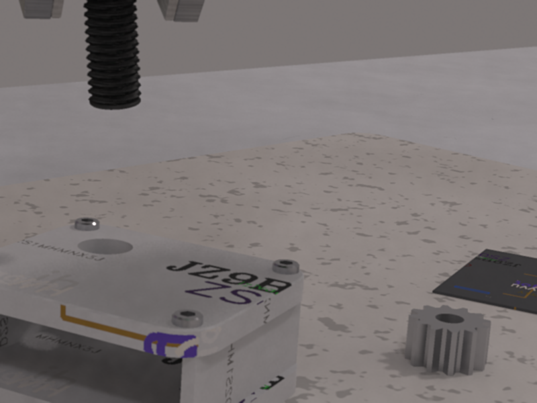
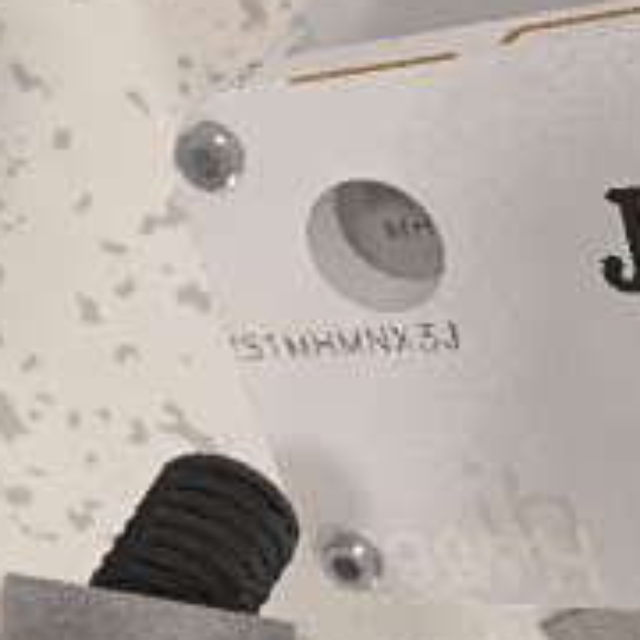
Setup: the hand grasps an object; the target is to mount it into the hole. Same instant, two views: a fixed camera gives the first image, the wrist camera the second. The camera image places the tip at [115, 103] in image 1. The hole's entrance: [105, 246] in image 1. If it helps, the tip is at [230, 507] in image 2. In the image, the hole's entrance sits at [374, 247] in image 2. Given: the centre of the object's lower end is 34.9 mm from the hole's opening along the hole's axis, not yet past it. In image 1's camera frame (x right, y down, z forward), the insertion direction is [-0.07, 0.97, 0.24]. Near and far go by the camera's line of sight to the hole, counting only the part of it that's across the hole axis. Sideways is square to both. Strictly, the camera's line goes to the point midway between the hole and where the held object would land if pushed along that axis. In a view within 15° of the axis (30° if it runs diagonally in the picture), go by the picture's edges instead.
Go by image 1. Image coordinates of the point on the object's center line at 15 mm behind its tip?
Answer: [111, 37]
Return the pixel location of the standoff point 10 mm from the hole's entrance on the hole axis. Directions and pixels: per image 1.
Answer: [106, 205]
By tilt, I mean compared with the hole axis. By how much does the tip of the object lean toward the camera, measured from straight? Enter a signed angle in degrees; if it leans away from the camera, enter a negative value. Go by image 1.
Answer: -6°
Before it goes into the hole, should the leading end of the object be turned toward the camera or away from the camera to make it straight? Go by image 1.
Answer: toward
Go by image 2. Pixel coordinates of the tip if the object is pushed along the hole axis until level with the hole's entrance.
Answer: [418, 275]
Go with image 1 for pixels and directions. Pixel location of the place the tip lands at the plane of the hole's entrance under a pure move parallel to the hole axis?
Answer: [109, 251]
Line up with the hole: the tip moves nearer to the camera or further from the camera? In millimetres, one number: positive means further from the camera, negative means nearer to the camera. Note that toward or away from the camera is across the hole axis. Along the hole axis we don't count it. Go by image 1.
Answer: 4
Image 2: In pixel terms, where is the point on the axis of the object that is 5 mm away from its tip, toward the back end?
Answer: [201, 553]
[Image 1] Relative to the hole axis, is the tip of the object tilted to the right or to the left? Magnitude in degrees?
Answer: 5° right
